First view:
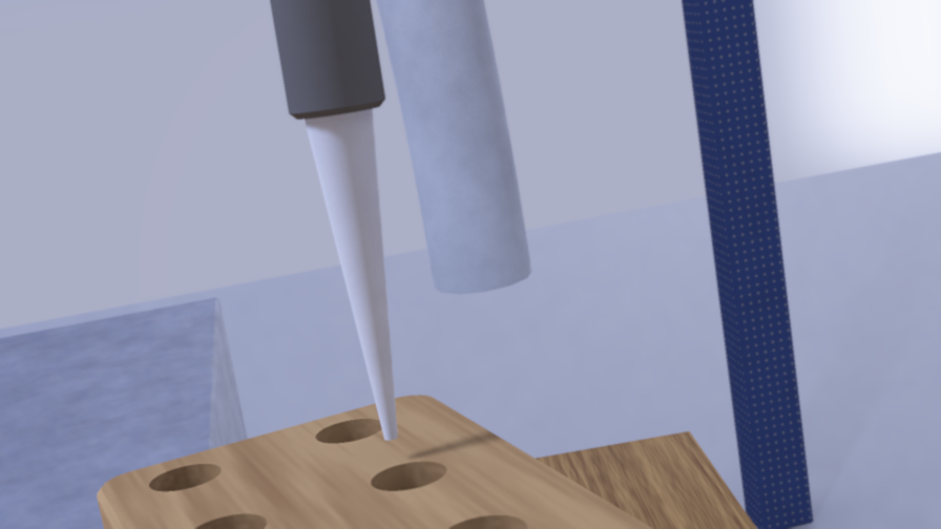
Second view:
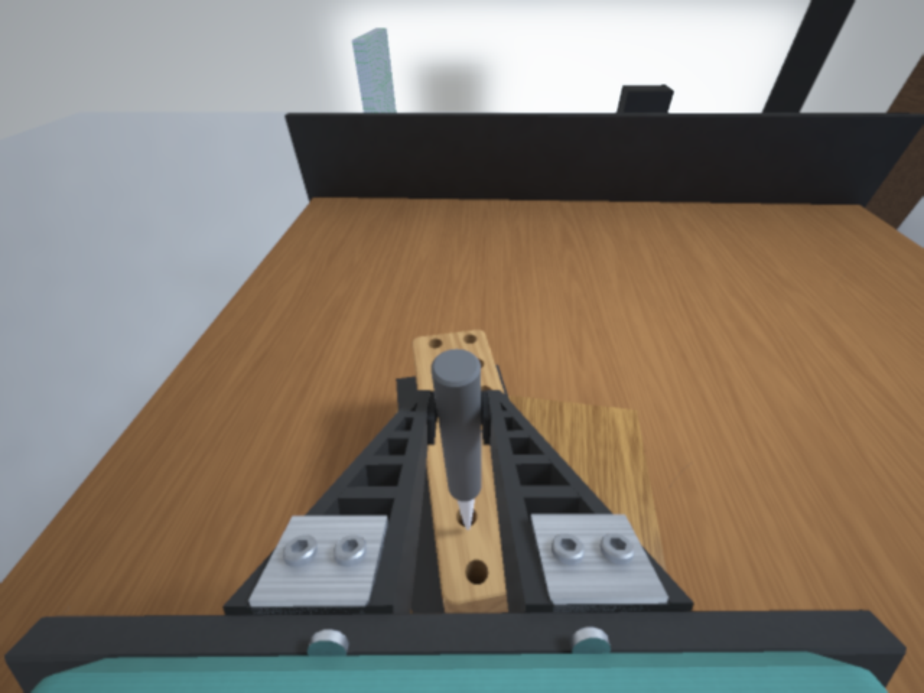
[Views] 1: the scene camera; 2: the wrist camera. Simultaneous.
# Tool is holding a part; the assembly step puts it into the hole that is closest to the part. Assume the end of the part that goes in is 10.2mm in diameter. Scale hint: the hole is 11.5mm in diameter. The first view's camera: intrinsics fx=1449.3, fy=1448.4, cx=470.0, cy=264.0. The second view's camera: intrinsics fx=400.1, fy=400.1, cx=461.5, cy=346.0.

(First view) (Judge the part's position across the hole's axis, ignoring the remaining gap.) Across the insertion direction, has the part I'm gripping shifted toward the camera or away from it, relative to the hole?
It has shifted away from the camera.
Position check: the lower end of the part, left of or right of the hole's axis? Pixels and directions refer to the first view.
left
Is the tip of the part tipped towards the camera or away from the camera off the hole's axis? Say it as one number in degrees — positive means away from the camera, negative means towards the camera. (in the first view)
-3
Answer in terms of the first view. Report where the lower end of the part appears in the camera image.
(391, 438)
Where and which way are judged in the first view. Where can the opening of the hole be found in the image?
(408, 475)
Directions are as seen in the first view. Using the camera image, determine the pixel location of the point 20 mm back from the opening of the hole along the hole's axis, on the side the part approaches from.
(386, 347)
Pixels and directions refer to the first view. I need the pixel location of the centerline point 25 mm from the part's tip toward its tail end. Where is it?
(365, 278)
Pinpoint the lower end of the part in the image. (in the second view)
(467, 528)
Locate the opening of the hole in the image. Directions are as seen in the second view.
(466, 516)
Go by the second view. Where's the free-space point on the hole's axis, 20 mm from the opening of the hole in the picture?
(466, 499)
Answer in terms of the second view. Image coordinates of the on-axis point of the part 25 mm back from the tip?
(466, 509)
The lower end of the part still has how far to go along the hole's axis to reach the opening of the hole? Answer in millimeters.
3.7 mm
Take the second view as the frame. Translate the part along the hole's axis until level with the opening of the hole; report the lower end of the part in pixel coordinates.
(467, 531)
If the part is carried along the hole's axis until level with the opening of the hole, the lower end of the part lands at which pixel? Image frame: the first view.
(395, 460)
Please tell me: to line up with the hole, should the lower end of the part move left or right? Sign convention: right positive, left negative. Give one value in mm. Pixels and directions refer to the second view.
-0.5
